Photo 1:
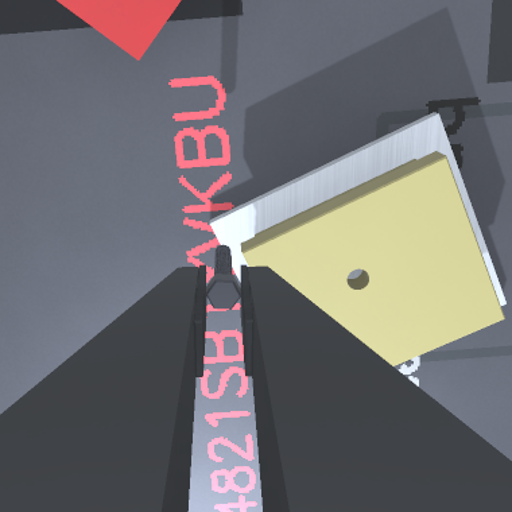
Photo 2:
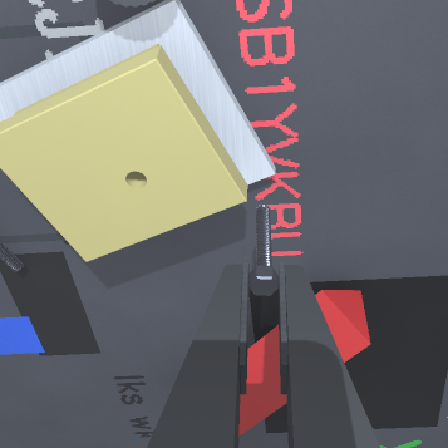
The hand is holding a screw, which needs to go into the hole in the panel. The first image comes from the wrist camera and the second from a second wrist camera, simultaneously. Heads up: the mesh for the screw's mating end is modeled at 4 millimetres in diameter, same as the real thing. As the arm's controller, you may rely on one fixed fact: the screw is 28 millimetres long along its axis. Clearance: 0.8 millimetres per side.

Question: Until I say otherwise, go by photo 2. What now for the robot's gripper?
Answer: Shift the screw 34.6 mm left and 2.3 mm toward the camera. Then push it straight in.

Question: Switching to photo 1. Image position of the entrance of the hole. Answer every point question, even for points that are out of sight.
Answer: [358, 279]

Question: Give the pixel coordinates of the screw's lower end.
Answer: [223, 252]

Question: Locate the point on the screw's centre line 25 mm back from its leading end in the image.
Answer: [223, 290]

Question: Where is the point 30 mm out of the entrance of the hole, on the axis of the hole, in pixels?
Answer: [388, 330]

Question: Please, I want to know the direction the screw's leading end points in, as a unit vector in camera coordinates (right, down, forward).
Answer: [-0.02, -0.35, 0.94]

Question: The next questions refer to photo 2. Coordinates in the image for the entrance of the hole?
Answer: [136, 180]

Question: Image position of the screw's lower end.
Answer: [263, 210]

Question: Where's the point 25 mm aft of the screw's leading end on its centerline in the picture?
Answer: [263, 278]

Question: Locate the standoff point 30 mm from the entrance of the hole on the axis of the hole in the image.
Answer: [111, 260]

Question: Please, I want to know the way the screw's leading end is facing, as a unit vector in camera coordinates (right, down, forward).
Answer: [0.00, -0.58, 0.81]

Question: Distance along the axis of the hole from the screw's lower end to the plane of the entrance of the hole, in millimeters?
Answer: 2.5 mm

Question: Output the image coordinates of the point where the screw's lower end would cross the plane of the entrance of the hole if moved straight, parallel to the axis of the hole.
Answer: [263, 204]

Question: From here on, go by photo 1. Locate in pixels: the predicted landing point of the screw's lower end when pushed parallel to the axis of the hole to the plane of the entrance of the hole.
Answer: [223, 249]

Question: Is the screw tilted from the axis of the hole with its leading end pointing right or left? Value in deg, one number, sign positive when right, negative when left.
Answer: 0
